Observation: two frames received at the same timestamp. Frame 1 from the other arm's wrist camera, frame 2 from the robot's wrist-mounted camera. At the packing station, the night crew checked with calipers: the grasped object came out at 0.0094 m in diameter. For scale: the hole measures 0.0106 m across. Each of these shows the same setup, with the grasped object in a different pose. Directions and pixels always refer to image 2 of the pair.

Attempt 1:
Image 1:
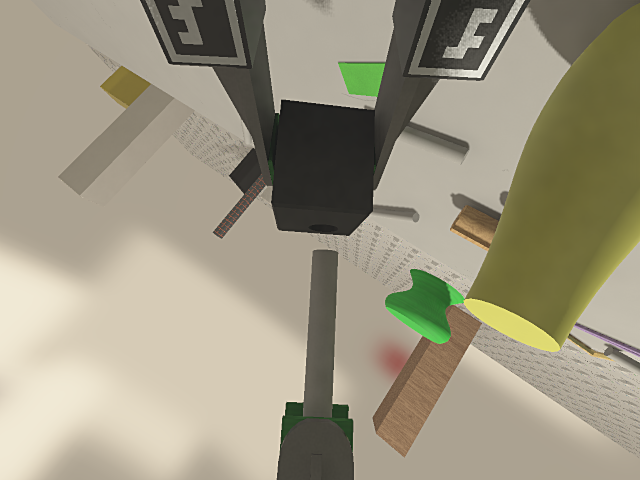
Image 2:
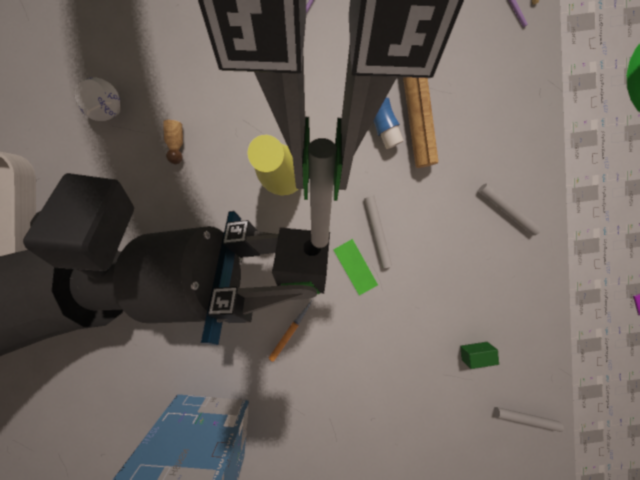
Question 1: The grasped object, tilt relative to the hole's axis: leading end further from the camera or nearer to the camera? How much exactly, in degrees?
0°
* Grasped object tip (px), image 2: (319, 239)
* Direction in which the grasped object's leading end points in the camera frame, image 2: [-0.01, 0.46, 0.89]

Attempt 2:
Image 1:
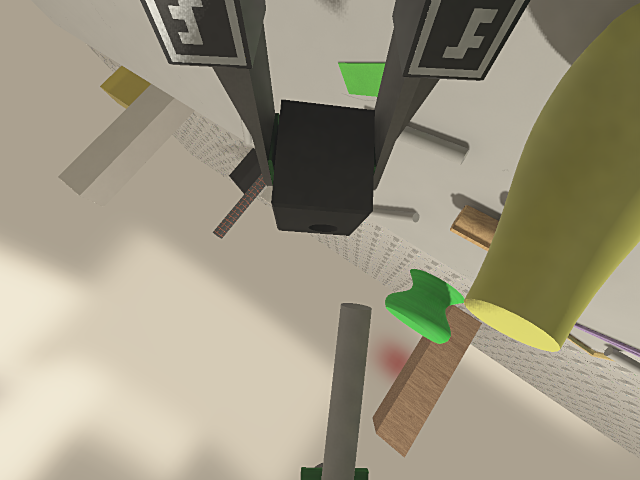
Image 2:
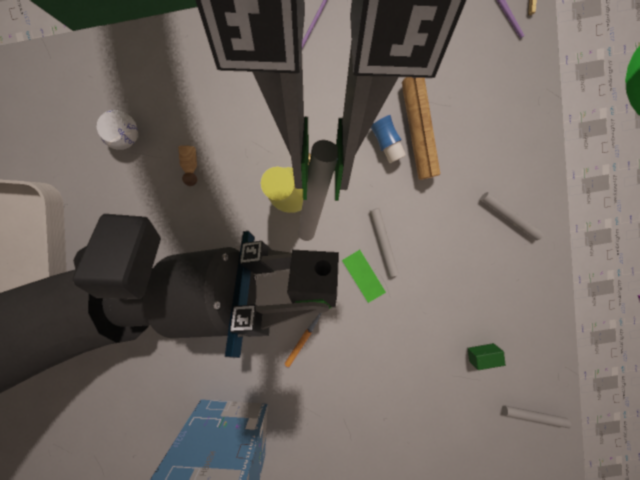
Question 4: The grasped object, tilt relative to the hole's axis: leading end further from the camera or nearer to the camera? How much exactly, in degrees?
4° further
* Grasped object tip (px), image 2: (306, 233)
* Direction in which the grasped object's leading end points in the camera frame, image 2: [-0.14, 0.39, 0.91]

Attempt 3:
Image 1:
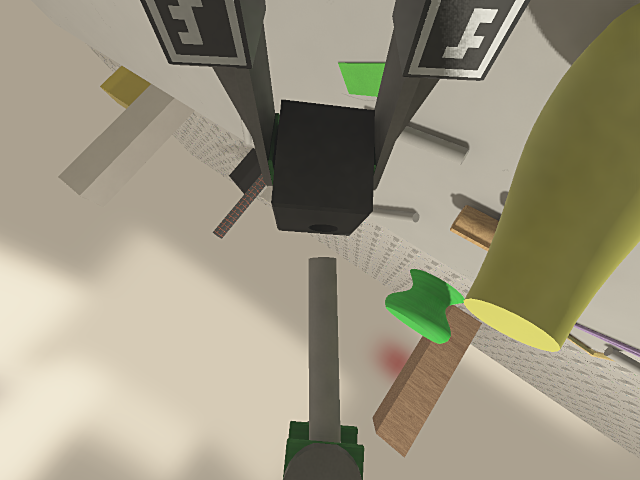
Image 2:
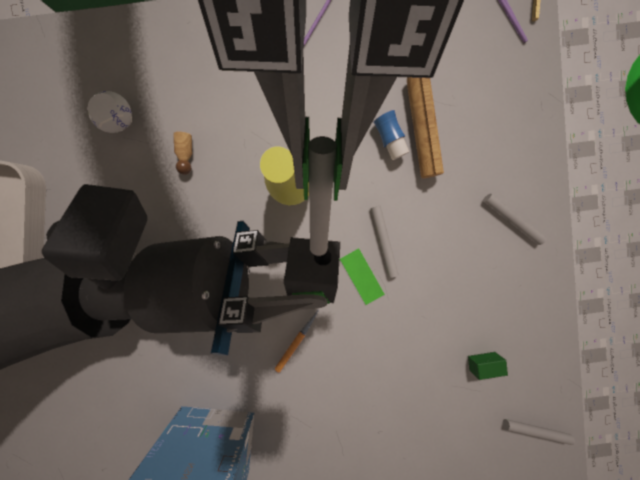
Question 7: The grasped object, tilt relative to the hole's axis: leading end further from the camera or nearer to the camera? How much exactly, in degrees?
4° nearer
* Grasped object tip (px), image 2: (318, 247)
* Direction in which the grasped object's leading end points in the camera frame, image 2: [-0.02, 0.54, 0.84]

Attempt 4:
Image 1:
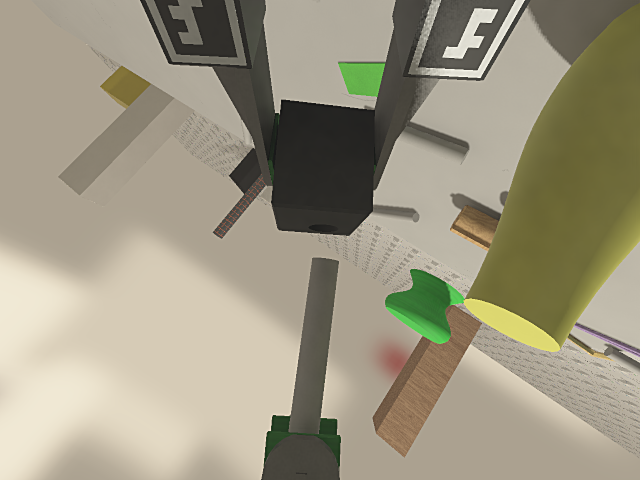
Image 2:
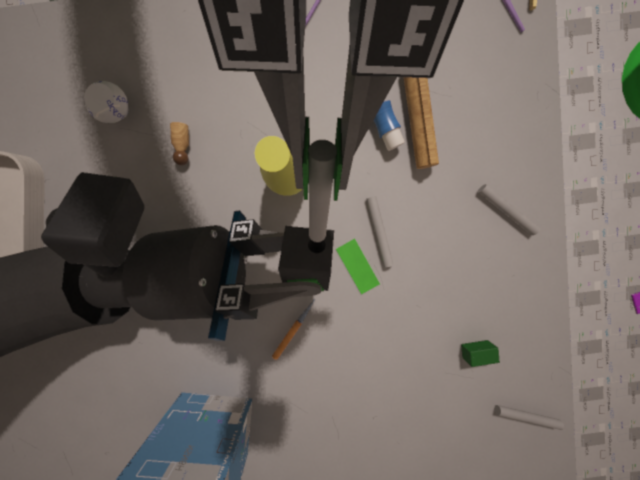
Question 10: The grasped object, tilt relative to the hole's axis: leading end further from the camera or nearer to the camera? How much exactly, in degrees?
4° further
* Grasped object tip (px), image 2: (317, 234)
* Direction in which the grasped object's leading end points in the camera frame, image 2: [-0.04, 0.39, 0.92]

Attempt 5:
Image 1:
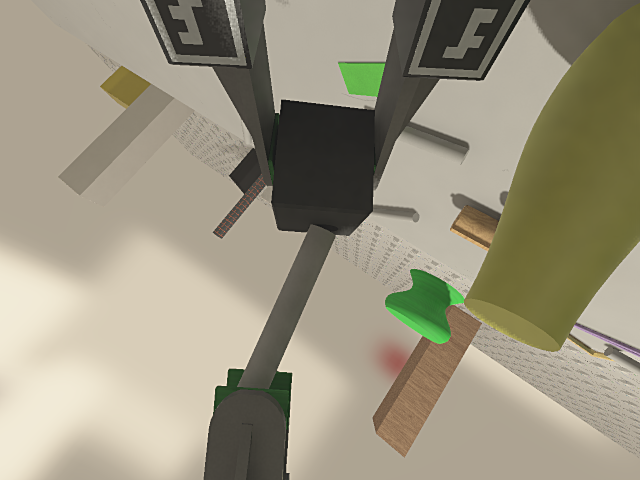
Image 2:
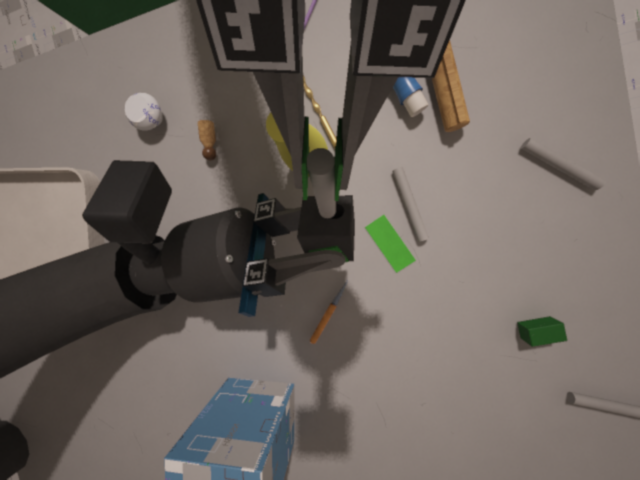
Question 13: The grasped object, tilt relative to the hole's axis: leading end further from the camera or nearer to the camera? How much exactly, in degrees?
21° further
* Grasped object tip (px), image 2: (327, 210)
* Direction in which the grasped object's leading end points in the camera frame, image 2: [0.06, 0.13, 0.99]

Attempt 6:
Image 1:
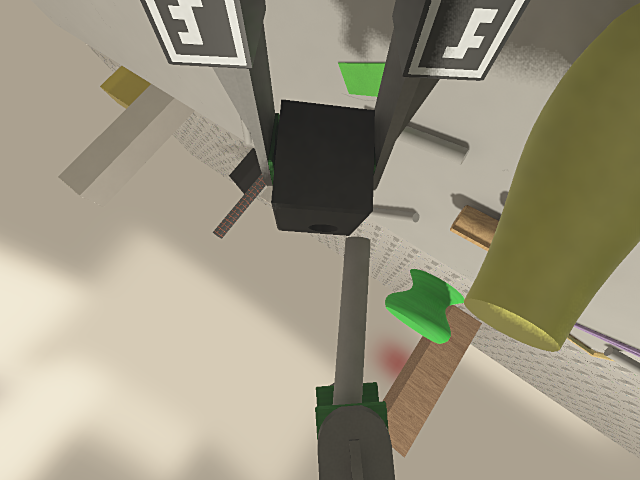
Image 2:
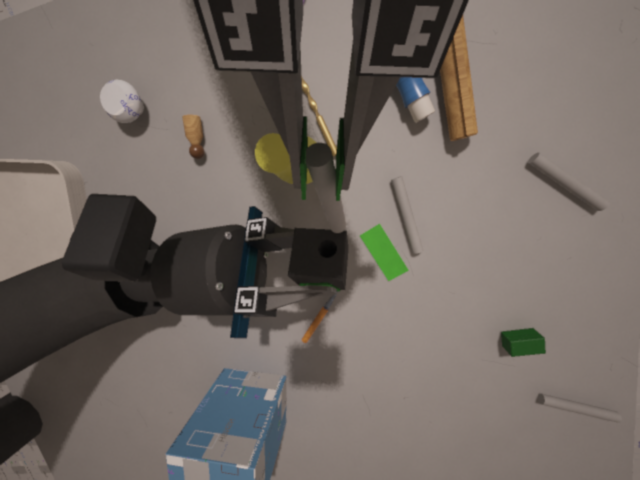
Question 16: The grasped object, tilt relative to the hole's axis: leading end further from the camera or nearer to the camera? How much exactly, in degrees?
2° further
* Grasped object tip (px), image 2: (337, 225)
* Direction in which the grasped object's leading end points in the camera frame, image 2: [0.16, 0.29, 0.94]
